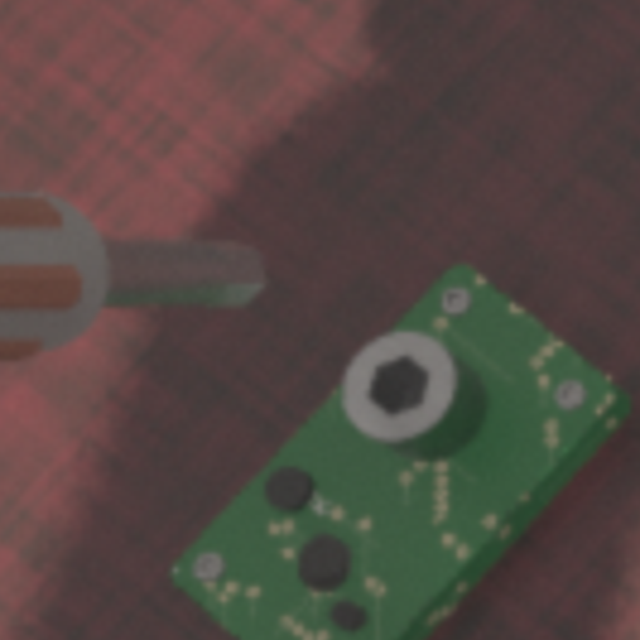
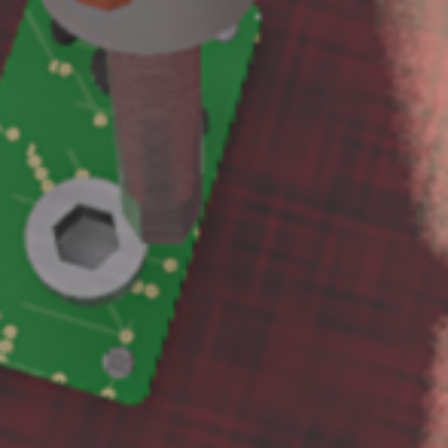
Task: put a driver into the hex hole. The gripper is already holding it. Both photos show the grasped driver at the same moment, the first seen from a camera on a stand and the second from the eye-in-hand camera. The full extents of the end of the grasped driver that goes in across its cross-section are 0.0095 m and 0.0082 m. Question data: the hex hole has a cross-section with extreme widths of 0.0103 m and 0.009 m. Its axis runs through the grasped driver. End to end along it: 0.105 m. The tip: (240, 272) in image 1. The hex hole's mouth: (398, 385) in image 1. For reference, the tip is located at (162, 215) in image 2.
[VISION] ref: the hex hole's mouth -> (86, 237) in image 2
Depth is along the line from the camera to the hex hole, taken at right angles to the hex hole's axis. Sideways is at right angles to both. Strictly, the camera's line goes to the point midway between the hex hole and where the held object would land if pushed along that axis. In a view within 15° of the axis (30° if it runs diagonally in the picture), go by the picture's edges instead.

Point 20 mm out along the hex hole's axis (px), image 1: (339, 346)
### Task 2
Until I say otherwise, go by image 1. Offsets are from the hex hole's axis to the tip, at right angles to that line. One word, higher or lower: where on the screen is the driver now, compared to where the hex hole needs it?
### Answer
higher
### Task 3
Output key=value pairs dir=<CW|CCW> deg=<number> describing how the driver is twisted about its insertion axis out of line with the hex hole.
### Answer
dir=CCW deg=17.5
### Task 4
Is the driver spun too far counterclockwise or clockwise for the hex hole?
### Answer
Counterclockwise
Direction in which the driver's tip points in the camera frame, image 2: [0.05, 0.52, 0.86]
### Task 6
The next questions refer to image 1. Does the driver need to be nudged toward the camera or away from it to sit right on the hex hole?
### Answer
Toward it
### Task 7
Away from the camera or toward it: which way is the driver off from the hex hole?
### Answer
away
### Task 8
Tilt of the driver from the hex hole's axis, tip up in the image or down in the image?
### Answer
Up
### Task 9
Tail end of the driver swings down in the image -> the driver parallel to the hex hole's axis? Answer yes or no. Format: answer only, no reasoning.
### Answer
No
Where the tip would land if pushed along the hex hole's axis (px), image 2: (160, 258)
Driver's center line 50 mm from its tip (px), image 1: (15, 272)
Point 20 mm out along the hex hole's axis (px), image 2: (78, 211)
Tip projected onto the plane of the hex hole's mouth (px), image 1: (347, 344)
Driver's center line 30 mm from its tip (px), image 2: (154, 66)
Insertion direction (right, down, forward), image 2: [0.02, 0.20, 0.98]
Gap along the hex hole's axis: 34.4 mm
